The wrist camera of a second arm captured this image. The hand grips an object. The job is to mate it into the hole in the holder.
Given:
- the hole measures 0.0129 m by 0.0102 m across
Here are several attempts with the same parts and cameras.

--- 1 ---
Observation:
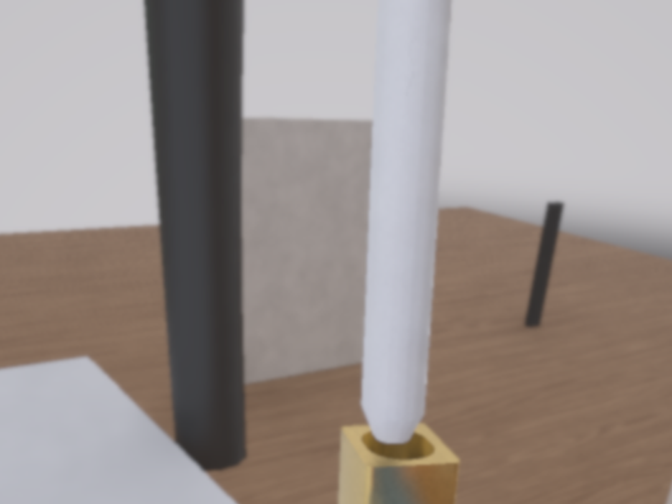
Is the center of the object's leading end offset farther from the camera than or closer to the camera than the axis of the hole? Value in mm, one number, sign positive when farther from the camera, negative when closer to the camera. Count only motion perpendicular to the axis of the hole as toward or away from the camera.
-4
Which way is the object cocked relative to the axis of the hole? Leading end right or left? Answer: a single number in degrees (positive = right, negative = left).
+1
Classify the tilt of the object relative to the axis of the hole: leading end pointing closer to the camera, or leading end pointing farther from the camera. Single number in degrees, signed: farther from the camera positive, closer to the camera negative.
-1
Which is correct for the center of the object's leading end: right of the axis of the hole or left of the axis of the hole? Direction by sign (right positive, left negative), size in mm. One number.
-1
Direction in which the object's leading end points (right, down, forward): [-0.02, 0.94, 0.34]

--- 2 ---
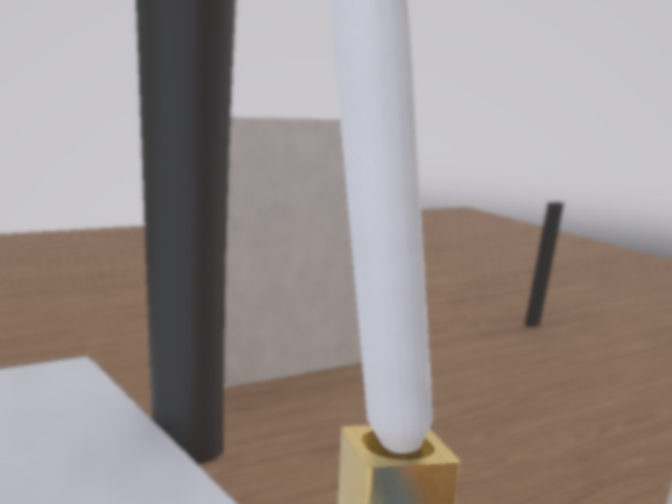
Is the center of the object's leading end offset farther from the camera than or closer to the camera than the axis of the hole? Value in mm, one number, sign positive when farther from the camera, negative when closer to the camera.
-2
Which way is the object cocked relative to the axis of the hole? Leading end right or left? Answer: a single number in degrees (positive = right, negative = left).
+8
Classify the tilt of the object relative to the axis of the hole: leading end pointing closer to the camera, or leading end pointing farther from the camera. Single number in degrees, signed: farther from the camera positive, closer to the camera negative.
+3
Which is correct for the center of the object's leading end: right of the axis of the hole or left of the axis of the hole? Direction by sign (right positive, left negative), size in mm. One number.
+1
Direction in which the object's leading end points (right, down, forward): [0.11, 0.92, 0.37]
